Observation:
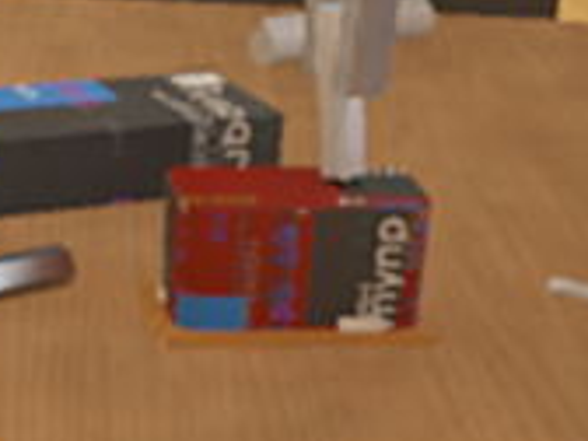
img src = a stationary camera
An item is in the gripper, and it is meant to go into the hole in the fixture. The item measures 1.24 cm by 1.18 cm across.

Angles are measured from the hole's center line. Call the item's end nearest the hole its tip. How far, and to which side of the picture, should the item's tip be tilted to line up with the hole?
8° to the left
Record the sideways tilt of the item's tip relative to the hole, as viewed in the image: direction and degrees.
Right, 8°
